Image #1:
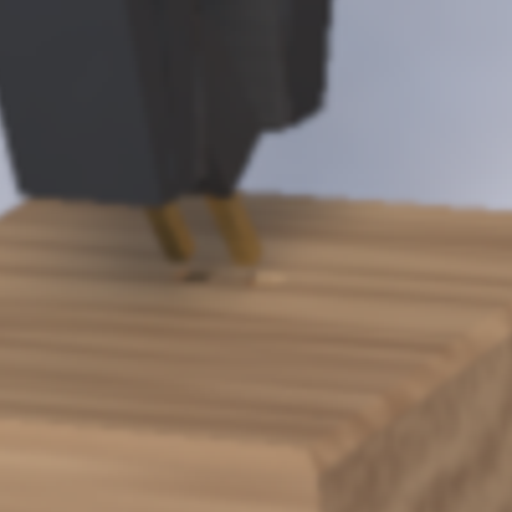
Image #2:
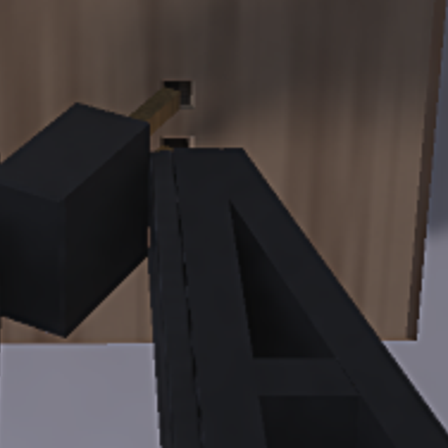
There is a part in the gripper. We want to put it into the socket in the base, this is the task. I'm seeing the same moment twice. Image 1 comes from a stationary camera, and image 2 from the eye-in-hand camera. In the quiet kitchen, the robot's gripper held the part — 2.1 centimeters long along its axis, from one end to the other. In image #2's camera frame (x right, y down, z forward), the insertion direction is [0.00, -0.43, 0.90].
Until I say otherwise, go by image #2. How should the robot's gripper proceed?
Swing the part's rear end 30 deg to the right and 6 deg further from the camera, pivoting on its tip. Shift the part 0.6 mm to the right and 0.7 mm further from the camera. Then push it straight in.

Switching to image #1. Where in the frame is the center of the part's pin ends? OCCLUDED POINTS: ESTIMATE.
[215, 256]

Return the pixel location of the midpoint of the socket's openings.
[229, 277]

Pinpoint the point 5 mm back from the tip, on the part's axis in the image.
[192, 205]

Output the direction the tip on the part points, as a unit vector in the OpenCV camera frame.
[0.29, 0.73, 0.61]

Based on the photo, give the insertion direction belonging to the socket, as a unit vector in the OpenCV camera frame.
[0.06, 0.98, 0.21]

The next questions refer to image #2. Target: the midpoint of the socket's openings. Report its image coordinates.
[177, 123]

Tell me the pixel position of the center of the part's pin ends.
[170, 127]

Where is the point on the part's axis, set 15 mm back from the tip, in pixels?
[71, 216]

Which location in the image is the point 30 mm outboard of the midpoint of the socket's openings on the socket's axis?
[203, 366]

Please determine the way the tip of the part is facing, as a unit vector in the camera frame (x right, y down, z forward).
[0.51, -0.35, 0.79]

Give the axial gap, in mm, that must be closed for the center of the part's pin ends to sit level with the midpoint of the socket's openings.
1.6 mm

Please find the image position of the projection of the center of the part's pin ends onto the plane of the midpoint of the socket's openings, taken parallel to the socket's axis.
[169, 116]

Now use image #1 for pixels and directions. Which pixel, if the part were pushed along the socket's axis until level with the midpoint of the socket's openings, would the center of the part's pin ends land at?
[217, 279]
